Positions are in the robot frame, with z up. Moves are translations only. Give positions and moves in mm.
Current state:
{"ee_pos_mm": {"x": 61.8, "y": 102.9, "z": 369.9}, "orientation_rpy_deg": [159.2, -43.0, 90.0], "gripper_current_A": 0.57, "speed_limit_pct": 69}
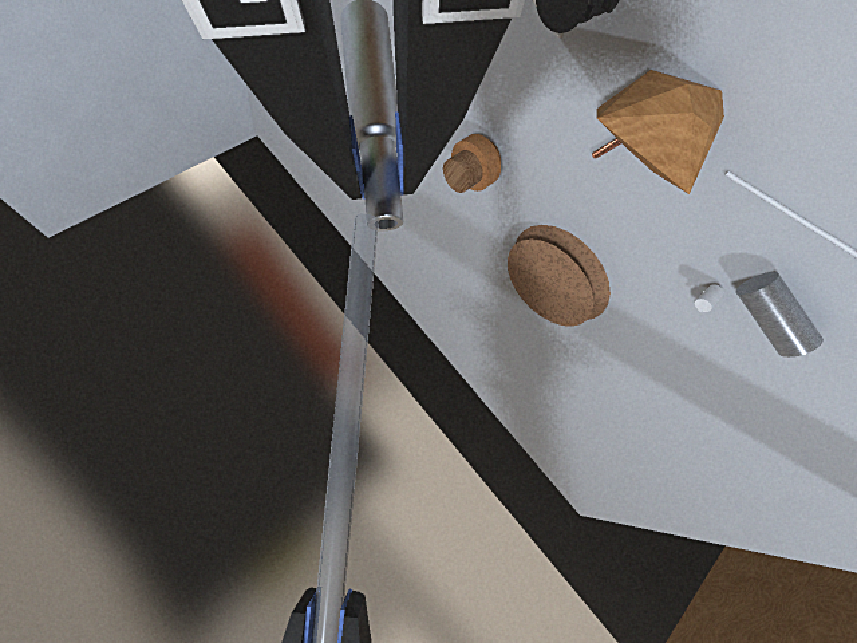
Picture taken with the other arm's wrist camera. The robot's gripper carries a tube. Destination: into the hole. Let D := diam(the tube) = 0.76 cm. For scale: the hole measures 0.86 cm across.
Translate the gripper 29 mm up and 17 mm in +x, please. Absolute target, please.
{"x": 78.8, "y": 102.9, "z": 398.9}
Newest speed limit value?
69%
